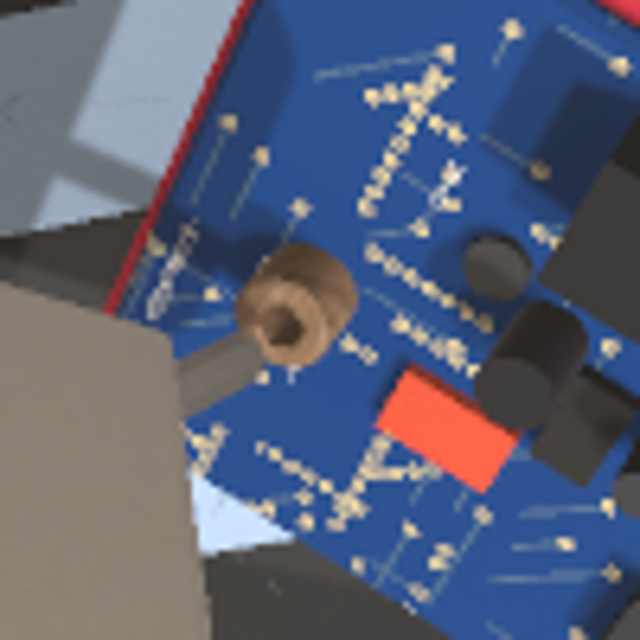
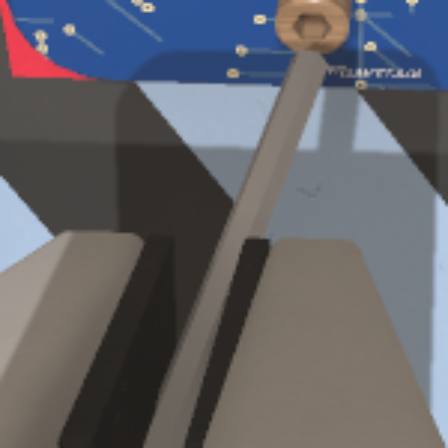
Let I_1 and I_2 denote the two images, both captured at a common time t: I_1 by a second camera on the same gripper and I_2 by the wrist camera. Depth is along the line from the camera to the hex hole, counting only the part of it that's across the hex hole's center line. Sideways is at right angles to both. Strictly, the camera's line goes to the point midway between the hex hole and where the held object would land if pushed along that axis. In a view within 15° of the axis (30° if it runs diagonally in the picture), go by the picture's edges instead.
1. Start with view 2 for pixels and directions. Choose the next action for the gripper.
Swing the held driver bit's rear end 11.7 degrees to the right and 11.6 degrees nearer to the camera, pivoting on its tip. Then slide it straight in.
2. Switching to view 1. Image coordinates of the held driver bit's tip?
(245, 356)
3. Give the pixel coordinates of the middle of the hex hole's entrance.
(278, 326)
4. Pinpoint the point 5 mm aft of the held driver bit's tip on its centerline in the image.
(207, 376)
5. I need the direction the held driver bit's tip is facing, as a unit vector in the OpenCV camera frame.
[0.39, -0.23, 0.89]
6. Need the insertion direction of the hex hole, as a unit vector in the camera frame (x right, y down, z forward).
[0.35, -0.50, 0.79]
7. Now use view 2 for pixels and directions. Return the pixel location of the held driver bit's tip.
(310, 60)
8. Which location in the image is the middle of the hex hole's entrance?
(311, 28)
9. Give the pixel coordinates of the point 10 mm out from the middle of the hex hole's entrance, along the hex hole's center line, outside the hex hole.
(304, 96)
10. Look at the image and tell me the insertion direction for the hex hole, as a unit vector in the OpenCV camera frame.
[0.02, -0.66, 0.75]
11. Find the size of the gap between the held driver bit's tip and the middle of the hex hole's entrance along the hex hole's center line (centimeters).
0.4
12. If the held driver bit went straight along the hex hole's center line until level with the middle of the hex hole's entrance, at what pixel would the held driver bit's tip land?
(313, 32)
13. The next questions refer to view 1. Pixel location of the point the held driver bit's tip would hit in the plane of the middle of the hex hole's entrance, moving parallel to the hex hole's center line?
(272, 324)
